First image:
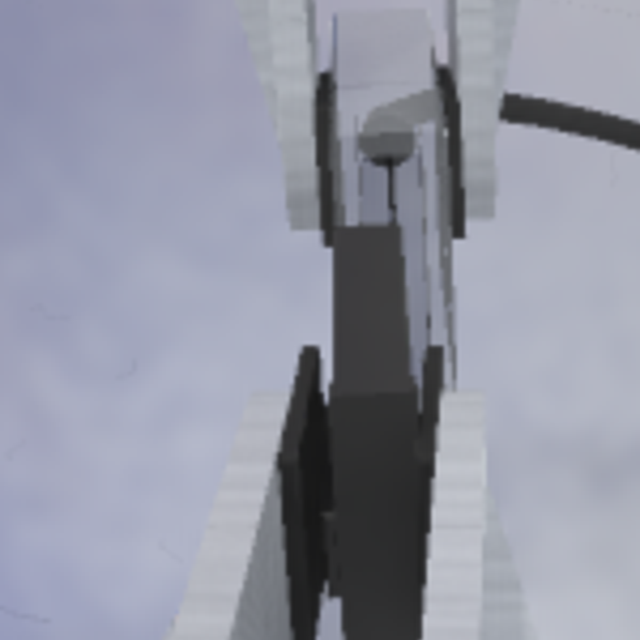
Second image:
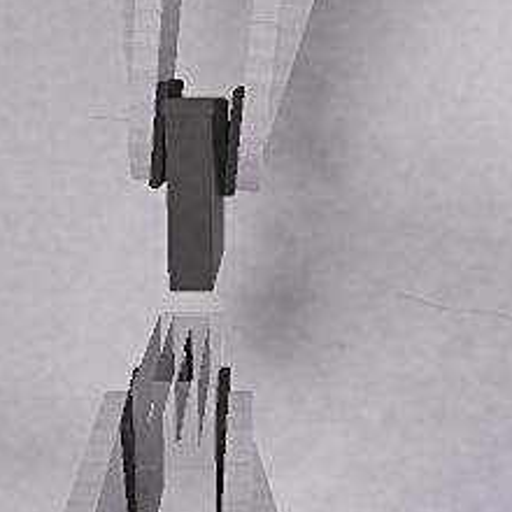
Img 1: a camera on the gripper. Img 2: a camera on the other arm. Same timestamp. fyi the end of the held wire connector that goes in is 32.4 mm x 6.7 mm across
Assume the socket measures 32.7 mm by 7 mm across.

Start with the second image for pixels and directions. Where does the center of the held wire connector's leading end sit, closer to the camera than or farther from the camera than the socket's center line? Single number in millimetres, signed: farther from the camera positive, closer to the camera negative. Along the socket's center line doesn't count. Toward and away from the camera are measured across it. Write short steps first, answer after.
The second image: leading end at (199, 268), socket at (184, 345)
The first image: leading end at (373, 359), socket at (397, 287)
Let g be the gap along the axis, d the offset away from the second image's camera, and s the offset to the right in the second image
s ≈ 2.8 mm
In the second image it looks 12.7 mm out along the axis: 0.94 g + 0.33 d = 12.7
In the first image it looks 7.1 mm out along the axis: 0.53 g + 0.85 d + 0.06 s = 7.1
Solving: g = 13.6 mm, d = -0.3 mm
Answer: -0.3
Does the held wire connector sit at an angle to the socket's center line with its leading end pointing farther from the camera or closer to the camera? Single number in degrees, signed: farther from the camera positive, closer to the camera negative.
-2
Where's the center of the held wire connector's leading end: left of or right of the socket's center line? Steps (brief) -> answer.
Leading end at (199, 268), socket at (184, 345)
Gap along the axis ≈ 13.6 mm
Pushed straight in, it lands at (200, 345)
Its miss has a component of 16.7 px right
Scale that way ≈ 5.88 px/mm
Offset = 16.7 / 5.88 = 2.8 mm
Answer: Right
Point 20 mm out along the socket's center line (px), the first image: (404, 394)
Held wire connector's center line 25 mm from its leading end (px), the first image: (379, 529)
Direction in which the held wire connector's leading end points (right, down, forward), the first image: [-0.11, -0.43, 0.89]
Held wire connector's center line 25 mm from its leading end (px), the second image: (198, 117)
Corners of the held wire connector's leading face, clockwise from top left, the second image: (189, 249), (224, 249), (213, 292), (167, 292)
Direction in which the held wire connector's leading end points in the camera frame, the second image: [0.00, 0.98, 0.18]
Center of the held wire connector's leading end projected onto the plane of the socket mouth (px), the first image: (371, 289)
